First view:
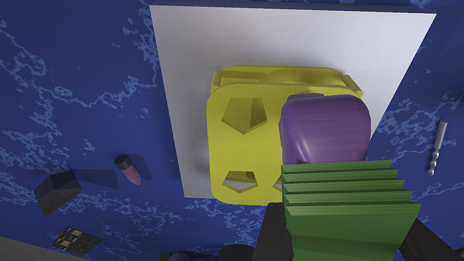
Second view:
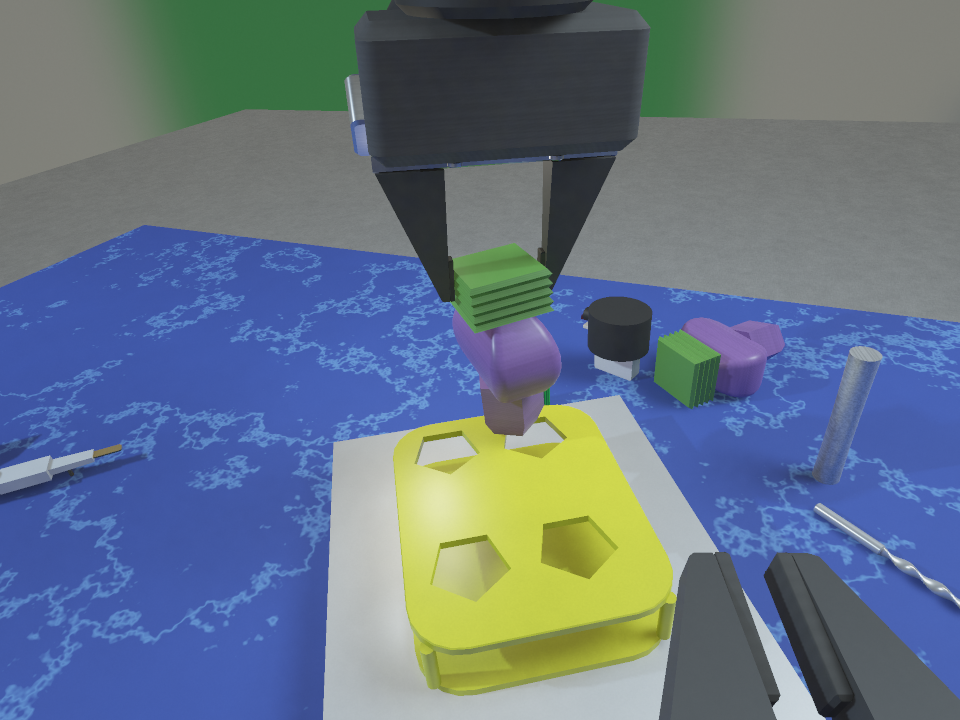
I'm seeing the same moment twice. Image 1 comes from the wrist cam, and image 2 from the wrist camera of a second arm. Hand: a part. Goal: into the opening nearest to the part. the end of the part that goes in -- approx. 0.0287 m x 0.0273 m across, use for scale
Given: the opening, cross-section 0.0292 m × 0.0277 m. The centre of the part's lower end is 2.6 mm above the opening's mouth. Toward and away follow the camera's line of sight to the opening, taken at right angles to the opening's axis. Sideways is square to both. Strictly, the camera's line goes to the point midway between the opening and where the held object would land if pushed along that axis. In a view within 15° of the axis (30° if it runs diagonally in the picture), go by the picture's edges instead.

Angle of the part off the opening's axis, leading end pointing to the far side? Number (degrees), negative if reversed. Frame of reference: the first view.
+3
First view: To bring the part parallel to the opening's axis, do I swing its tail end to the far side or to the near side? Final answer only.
far side
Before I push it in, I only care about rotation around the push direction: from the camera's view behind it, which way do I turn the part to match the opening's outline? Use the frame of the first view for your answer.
Clockwise
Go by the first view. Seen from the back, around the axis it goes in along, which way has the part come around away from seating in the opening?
Counterclockwise
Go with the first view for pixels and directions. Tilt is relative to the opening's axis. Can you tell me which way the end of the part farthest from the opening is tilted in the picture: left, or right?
Left
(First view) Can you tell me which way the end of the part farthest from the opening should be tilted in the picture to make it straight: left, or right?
Right
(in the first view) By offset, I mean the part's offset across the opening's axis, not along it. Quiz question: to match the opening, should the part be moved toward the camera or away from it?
Away from it
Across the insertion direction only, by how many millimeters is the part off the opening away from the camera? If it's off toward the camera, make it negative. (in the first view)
-11.2 mm
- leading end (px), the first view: (302, 107)
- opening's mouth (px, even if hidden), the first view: (310, 117)
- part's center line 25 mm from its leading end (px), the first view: (310, 134)
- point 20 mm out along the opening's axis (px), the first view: (319, 139)
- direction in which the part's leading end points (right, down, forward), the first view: [0.08, -0.60, 0.79]
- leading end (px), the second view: (512, 422)
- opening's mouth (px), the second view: (533, 436)
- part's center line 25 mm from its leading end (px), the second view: (507, 377)
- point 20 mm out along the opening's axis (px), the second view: (532, 400)
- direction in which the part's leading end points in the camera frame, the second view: [0.12, 0.84, 0.53]
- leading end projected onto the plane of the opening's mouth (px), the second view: (512, 426)
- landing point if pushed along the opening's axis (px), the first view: (301, 105)
